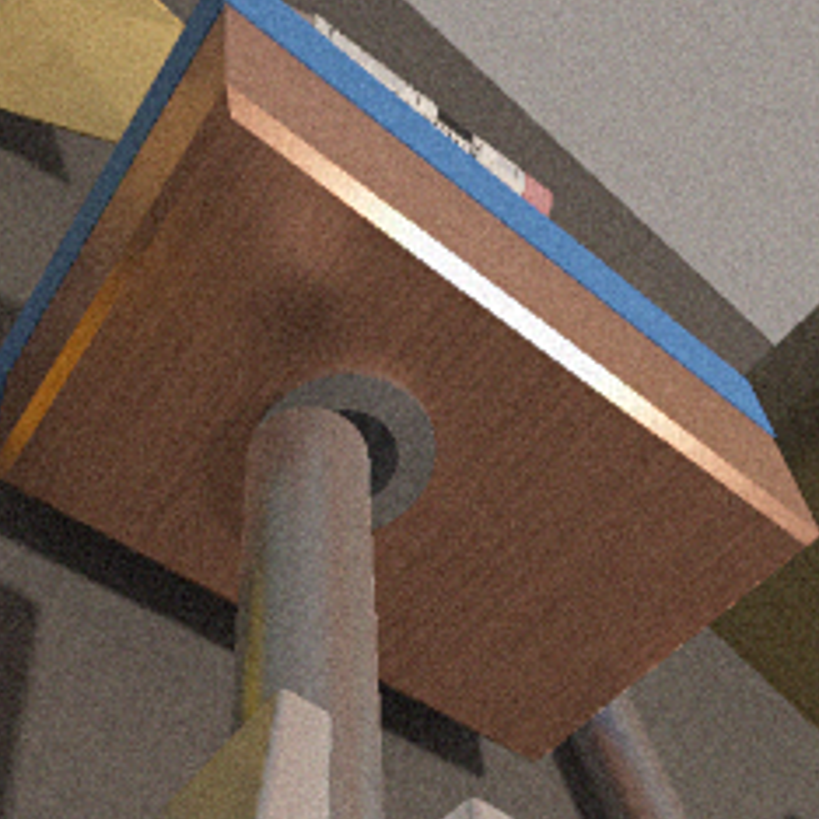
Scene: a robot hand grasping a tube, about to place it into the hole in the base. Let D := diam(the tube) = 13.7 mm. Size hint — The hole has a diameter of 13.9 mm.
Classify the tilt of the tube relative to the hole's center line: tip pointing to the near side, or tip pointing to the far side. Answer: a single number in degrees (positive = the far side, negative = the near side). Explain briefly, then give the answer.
If it were straight, the tube would be seen about 34° from end-on
It's seen about 34° from end-on
Its back end leans 34 - 34 = 0°
So: 0

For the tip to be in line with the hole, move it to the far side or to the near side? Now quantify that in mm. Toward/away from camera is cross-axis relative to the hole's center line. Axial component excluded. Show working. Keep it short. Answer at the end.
Tip at (307, 461), hole at (343, 459)
Gap along the axis ≈ 14.3 mm
Pushed straight in, it lands at (302, 393)
Its miss has a component of 70.9 px to the near side
Scale that way ≈ 7.21 px/mm
Offset = 70.9 / 7.21 = 9.8 mm
So: far side, 9.8 mm

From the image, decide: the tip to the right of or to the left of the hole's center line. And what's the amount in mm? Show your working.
Tip at (307, 461), hole at (343, 459)
Gap along the axis ≈ 14.3 mm
Pushed straight in, it lands at (302, 393)
Its miss has a component of 34.4 px left
Scale that way ≈ 8.15 px/mm
Offset = 34.4 / 8.15 = 4.2 mm
So: left, 4.2 mm

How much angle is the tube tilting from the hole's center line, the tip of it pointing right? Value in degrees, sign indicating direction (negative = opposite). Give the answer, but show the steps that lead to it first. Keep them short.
Tip at (307, 461)
30 mm back along its center line: (305, 642)
If it were straight, that would be at (320, 639)
The difference has a component of 14.9 px left
At about 10.3 px/mm, that's 14.9 / 10.3 = 1.4 mm
Its back end leans asin(1.4 / 30) = 3° that way, so its tip points right
So: 3
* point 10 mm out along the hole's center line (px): (348, 507)
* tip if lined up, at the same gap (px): (350, 529)
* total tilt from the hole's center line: 3 degrees
